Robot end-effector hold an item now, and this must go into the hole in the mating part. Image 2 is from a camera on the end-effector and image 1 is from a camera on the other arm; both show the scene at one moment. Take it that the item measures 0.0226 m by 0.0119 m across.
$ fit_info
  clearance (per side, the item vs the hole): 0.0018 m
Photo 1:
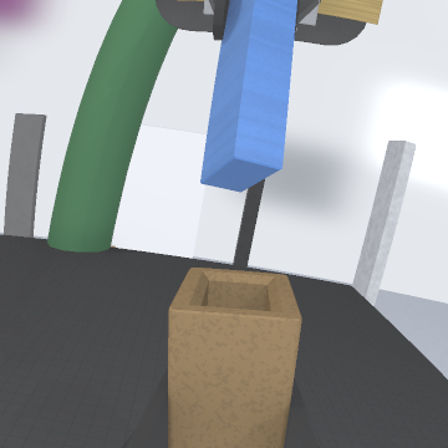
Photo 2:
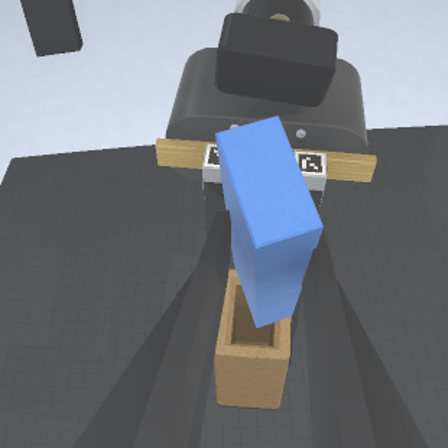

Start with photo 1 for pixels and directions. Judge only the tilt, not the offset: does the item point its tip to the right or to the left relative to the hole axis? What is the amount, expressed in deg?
1° left
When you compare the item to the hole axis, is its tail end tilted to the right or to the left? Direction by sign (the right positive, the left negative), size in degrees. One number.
1
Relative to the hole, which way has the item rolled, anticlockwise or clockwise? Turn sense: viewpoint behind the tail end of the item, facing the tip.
Anticlockwise
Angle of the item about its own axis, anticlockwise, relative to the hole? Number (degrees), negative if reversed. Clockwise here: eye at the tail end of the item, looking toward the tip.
23
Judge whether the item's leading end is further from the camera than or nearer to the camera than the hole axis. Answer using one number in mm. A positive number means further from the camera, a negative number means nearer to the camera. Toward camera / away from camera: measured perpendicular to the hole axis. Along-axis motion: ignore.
7.7
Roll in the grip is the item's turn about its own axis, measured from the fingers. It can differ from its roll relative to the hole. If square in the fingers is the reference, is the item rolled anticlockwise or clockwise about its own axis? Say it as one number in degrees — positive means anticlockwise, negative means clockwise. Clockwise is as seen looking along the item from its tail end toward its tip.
22
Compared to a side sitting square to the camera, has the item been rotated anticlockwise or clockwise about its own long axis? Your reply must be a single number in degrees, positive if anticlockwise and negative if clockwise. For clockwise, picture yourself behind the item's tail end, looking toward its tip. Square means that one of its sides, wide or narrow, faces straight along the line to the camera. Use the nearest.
21
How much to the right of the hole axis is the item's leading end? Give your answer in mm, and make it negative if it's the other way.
-2.0
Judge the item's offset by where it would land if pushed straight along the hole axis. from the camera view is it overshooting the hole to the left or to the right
to the left
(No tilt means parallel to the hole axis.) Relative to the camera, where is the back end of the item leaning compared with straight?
Away from the camera
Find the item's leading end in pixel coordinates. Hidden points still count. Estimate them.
(238, 177)
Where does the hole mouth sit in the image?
(237, 288)
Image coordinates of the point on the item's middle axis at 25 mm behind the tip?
(248, 89)
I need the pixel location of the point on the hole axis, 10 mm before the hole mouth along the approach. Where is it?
(240, 247)
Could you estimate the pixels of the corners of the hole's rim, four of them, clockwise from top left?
(209, 273), (267, 277), (272, 308), (199, 302)
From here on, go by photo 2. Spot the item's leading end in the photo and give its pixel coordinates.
(262, 290)
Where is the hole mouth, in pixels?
(254, 311)
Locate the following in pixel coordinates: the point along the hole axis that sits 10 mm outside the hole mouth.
(255, 297)
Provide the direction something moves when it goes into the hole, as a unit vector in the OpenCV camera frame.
[-0.10, 0.71, 0.70]
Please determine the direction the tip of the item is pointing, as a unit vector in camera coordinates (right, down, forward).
[-0.07, 0.41, 0.91]
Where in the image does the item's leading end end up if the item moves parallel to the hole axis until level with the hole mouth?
(258, 329)
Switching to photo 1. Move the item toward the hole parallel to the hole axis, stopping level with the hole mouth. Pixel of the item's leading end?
(229, 279)
